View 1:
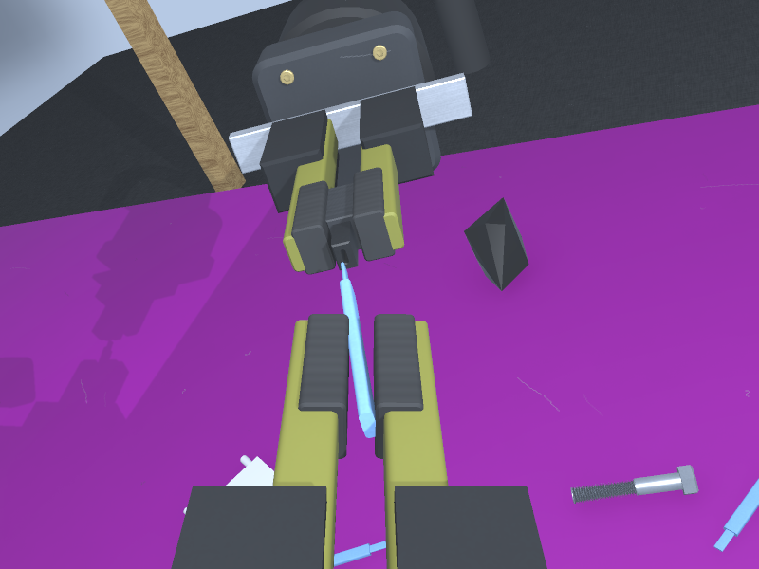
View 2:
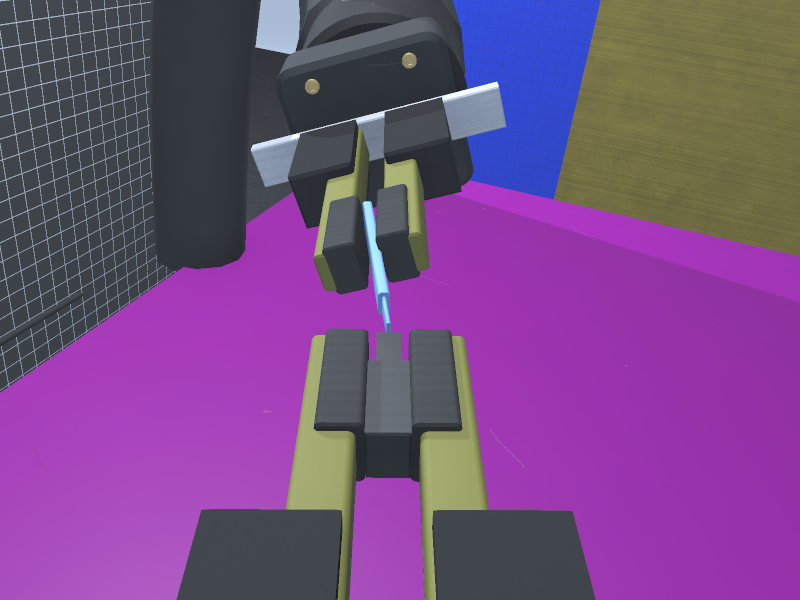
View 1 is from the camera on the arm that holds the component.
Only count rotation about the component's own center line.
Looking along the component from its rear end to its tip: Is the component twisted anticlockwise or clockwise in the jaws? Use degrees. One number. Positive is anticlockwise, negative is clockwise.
+16
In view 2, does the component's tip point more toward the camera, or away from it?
Toward
